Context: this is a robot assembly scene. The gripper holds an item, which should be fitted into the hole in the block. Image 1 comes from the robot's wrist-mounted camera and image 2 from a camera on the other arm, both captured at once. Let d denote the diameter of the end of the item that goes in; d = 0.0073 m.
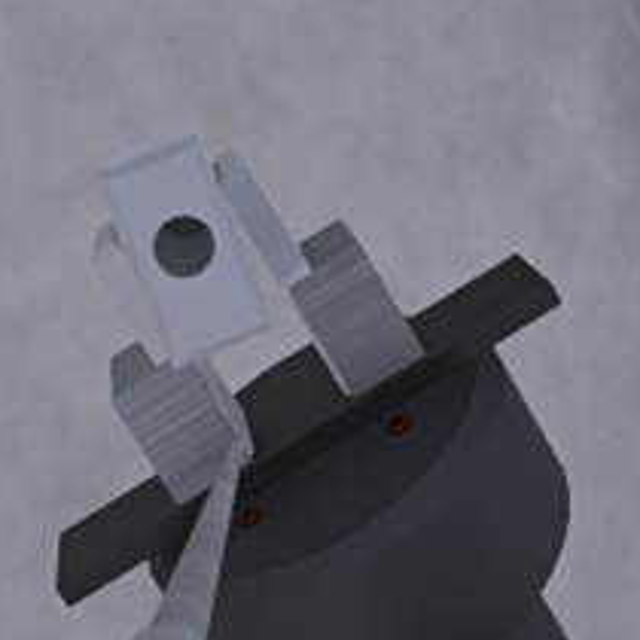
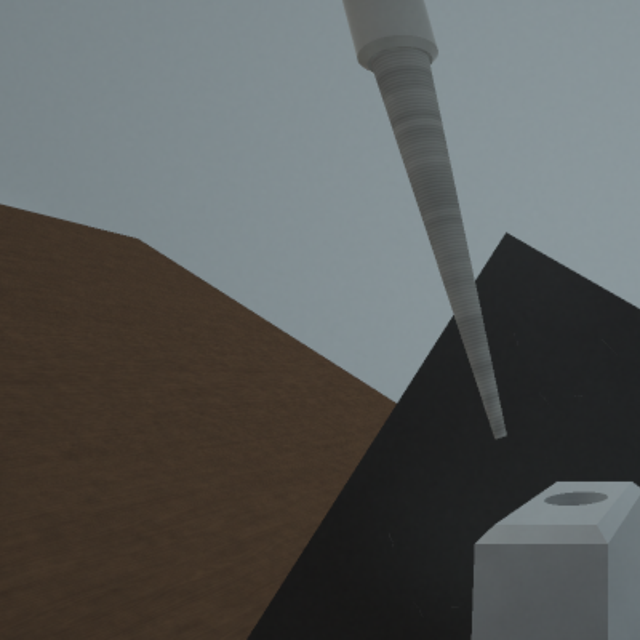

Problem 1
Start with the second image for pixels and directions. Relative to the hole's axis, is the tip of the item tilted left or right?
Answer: Right
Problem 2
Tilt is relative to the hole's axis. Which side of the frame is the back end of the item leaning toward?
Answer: Left
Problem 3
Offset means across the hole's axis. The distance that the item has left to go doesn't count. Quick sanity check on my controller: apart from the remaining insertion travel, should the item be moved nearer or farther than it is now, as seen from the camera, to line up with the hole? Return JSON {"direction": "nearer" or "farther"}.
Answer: {"direction": "farther"}
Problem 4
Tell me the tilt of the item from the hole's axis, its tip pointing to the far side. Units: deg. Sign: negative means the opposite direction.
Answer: 1
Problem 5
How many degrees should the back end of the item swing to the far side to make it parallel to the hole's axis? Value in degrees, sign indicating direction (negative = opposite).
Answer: 1
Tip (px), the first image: (240, 438)
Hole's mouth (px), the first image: (184, 246)
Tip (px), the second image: (500, 437)
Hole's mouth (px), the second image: (576, 498)
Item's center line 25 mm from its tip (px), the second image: (450, 247)
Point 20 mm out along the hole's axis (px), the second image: (577, 378)
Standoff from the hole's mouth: 0.0134 m
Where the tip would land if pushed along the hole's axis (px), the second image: (497, 551)
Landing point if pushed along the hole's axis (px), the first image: (236, 413)
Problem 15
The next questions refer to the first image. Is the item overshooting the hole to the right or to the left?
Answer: right
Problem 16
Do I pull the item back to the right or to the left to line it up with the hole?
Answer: left
